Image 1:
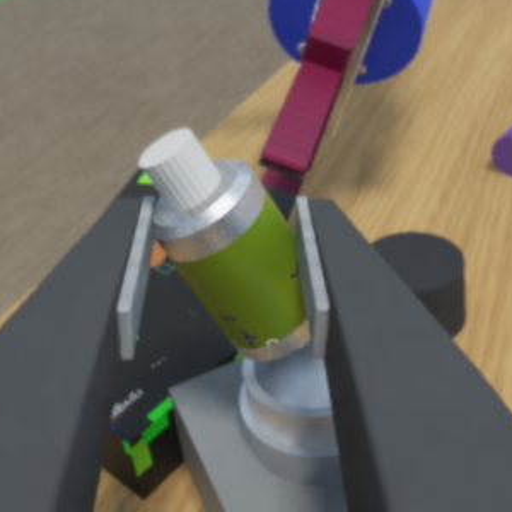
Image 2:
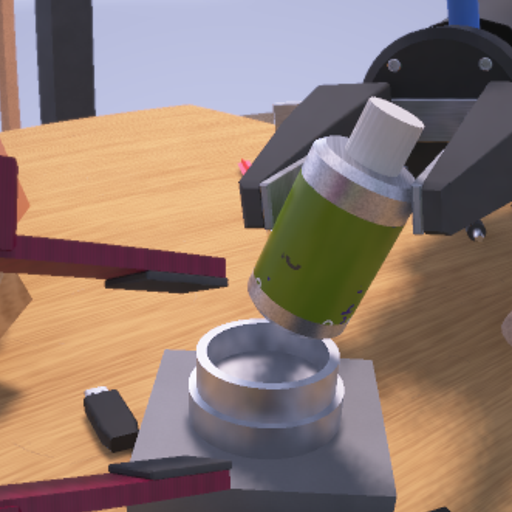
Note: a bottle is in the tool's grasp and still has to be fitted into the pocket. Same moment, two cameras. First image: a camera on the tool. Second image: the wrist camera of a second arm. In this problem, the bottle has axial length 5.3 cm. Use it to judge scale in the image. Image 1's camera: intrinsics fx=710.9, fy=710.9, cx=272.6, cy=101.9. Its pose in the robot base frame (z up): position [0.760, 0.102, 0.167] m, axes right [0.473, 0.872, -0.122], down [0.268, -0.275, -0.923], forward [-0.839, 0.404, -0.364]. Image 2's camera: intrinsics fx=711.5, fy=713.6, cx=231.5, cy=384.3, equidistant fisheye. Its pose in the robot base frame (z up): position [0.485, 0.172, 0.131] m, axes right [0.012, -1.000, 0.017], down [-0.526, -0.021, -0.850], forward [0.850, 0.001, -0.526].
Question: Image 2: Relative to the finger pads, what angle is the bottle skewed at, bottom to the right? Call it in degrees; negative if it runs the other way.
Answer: -31
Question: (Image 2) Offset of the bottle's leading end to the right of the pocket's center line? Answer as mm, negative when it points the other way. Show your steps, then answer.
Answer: Bottom at x=293, y=310, pocket at x=268, y=350
Gap along the axis ≈ 12.3 mm
Pushed straight in, it lands at x=290, y=355
Its miss has a component of 22.6 px to the right
Scale that way ≈ 4.08 px/mm
Offset = 22.6 / 4.08 = 5.5 mm
=> 5.5
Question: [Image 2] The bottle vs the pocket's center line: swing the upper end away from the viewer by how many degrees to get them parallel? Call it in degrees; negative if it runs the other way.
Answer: 6
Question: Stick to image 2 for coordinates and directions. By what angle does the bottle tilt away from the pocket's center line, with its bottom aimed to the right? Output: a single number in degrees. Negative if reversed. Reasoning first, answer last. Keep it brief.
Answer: Bottom at x=293, y=310
50 mm back along its center line: x=391, y=123
If it were straight, that would be at x=305, y=96
The difference has a component of 85.8 px to the right
At about 4.82 px/mm, that's 85.8 / 4.82 = 17.8 mm
Its upper end leans asin(17.8 / 50) = 21° that way, so its bottom points to the left
=> -21
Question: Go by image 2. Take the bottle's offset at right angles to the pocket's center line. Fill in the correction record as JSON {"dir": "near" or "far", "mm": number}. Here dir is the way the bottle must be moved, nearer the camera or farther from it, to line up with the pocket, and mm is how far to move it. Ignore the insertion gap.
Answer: {"dir": "far", "mm": 1.8}
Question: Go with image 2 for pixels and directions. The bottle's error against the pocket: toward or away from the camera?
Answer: Toward
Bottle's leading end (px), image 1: x=285, y=321
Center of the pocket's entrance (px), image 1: x=315, y=359
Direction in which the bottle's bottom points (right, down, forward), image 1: [0.48, 0.80, 0.37]
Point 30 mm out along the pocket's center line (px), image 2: x=273, y=235
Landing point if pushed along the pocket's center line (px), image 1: x=291, y=363
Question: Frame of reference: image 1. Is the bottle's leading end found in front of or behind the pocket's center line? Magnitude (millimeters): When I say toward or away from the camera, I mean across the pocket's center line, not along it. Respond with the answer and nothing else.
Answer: 0.3 mm in front
